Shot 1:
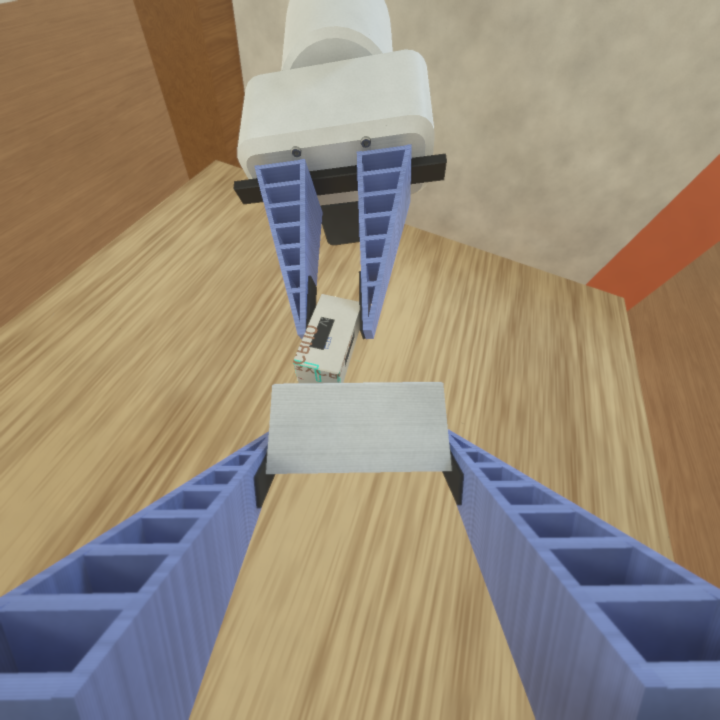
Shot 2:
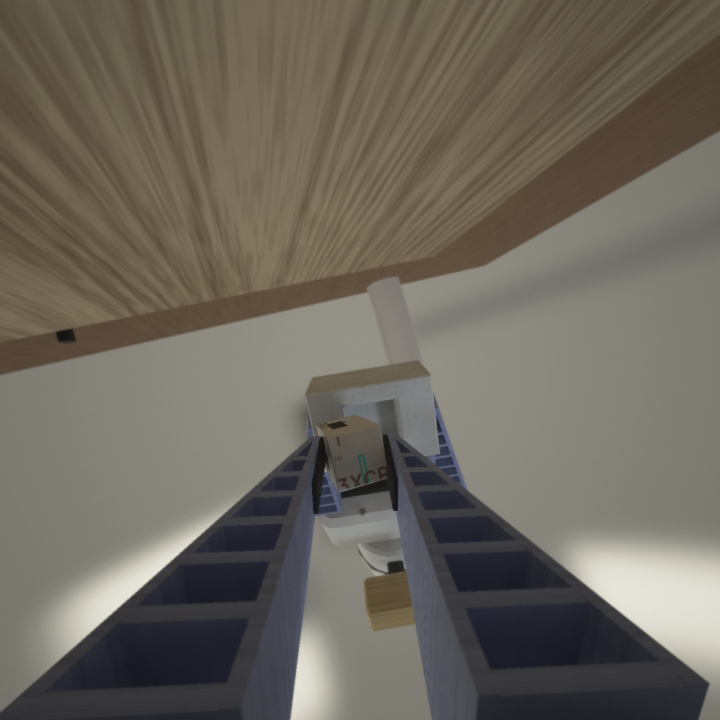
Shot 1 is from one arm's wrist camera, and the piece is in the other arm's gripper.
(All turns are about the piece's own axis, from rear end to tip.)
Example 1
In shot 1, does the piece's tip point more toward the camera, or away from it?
toward
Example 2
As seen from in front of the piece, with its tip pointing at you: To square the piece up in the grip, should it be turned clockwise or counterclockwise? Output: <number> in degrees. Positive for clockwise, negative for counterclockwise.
-10
